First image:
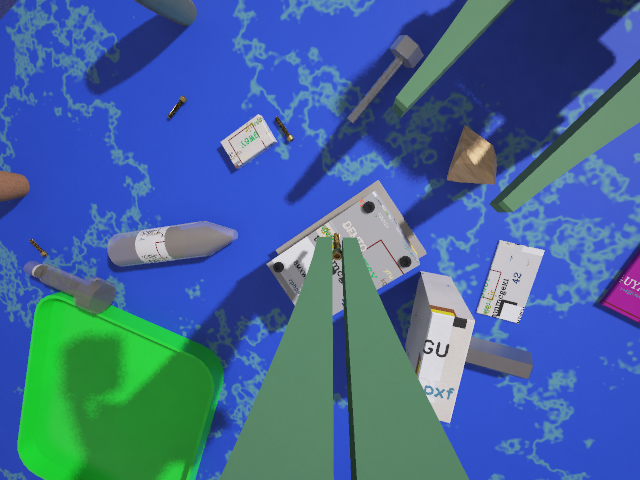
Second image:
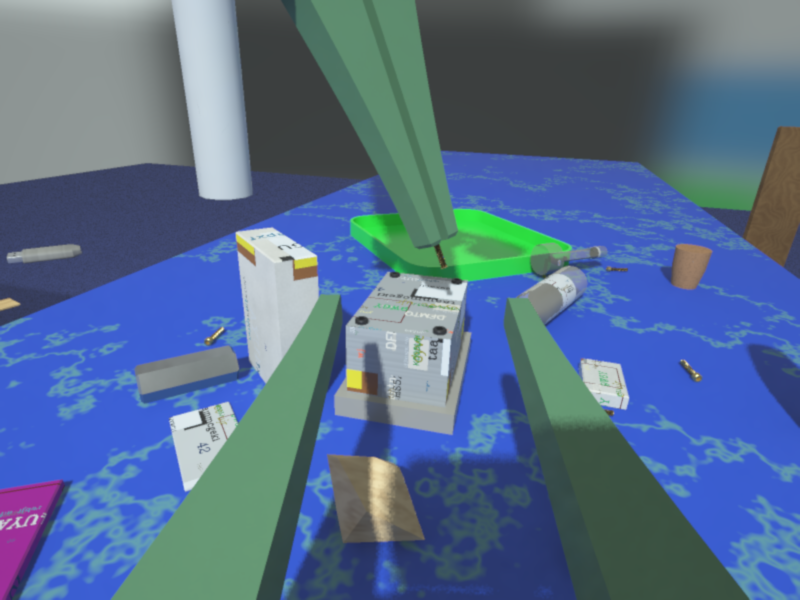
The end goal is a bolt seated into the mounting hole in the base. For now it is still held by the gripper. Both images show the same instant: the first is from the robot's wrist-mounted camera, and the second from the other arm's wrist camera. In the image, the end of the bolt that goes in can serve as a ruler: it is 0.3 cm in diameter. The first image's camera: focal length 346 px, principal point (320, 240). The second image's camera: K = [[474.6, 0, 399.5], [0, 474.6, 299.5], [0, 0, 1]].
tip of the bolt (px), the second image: (444, 267)
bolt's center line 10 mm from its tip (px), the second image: (437, 246)
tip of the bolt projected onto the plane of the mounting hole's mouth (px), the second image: (441, 314)
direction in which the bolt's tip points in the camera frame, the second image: [0.34, 0.91, 0.22]
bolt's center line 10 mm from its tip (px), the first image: (336, 246)
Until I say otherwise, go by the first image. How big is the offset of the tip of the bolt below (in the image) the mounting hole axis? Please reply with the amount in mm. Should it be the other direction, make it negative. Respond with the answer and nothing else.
-10.2
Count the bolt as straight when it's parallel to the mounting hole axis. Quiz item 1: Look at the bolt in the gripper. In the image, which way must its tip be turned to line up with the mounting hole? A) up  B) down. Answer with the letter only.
B
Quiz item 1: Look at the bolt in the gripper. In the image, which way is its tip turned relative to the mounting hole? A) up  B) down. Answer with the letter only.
A
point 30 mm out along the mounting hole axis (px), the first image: (326, 258)
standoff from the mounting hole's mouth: 23.2 mm
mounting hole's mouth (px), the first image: (336, 246)
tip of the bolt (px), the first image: (336, 235)
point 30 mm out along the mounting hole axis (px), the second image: (434, 246)
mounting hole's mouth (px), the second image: (430, 305)
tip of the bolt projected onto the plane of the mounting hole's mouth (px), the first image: (343, 228)
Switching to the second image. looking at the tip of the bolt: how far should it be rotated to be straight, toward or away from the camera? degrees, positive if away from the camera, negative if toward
+8°
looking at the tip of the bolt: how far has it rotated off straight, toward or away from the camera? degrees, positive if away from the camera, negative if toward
-8°
